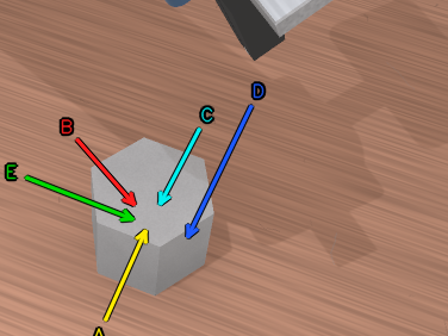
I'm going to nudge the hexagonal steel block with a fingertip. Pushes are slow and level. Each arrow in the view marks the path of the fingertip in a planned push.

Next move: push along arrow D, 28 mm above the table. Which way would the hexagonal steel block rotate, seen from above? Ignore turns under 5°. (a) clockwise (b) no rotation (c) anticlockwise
a
